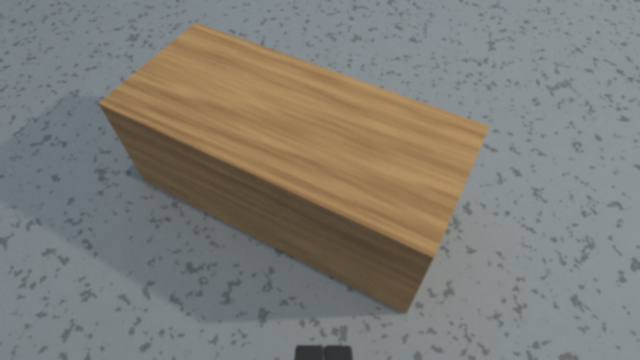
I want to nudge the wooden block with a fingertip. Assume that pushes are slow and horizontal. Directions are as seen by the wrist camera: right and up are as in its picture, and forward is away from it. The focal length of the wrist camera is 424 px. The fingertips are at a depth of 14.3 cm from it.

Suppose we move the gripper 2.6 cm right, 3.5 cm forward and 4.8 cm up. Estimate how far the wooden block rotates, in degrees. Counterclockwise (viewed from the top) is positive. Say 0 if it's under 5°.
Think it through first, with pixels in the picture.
The push goes from (323, 357) to (386, 207).
In the picture, it goes mostly up.
The center of mass is at (292, 156).
The push's line passes right of the center of mass.
Pushing up, right of the center of mass, turns it counterclockwise.
Answer: 20

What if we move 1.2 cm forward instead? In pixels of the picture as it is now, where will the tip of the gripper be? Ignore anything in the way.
(323, 343)

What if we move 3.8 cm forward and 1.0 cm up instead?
(323, 296)

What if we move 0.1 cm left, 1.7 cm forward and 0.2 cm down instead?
(321, 345)
